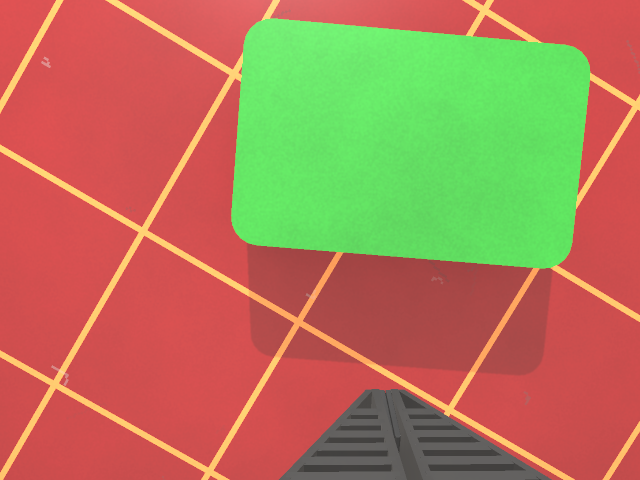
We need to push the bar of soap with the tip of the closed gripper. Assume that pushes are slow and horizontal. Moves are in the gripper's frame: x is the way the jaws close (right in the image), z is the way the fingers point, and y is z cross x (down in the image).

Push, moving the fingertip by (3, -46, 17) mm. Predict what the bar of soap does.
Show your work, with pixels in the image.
The push goes from (383, 405) to (398, 212).
In the image, it goes mostly up.
The center of mass is at (400, 152). Projected to the push's height, it's at (406, 148).
The push's line passes through the center of mass.
Pushing up, through the center of mass, slides it with almost no turn.
Answer: It slides along with almost no turn.

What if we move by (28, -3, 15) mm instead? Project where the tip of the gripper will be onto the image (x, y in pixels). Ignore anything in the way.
(476, 357)

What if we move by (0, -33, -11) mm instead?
(400, 320)
